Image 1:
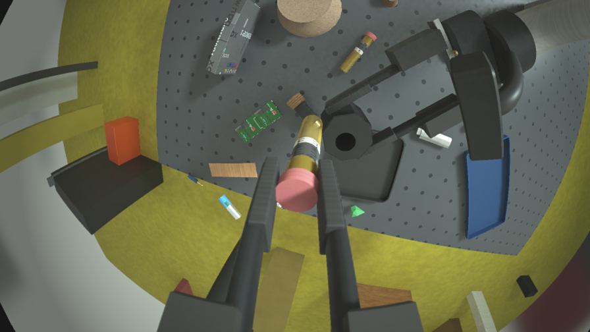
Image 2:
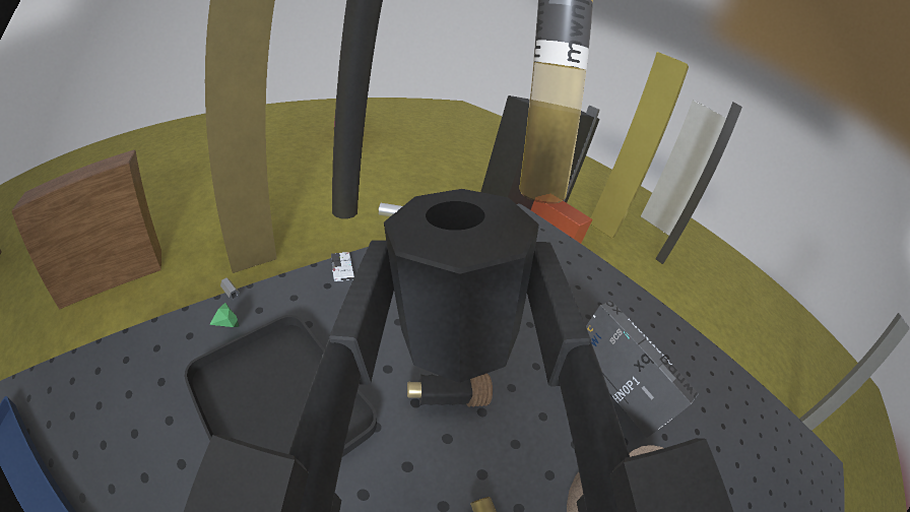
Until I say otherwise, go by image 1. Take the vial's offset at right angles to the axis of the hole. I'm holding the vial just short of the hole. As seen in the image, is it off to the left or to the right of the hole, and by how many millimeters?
To the left, 23 mm
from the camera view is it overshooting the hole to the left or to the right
to the left
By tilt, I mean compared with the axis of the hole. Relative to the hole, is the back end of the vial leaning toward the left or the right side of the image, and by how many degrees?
Toward the left side, 4 degrees
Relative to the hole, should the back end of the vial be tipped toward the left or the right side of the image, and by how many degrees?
Toward the right side, 4 degrees
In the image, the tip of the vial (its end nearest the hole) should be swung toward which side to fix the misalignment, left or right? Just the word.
left
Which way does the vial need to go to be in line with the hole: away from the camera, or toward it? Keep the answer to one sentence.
It needs to go away from the camera.
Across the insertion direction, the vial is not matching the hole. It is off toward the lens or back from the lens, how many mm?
Toward the lens, 19 mm.
